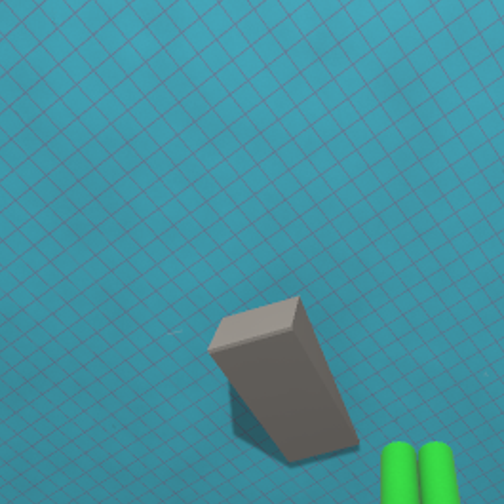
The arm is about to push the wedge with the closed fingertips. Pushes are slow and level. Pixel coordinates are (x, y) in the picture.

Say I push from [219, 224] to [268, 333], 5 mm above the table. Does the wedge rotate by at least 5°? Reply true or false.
false
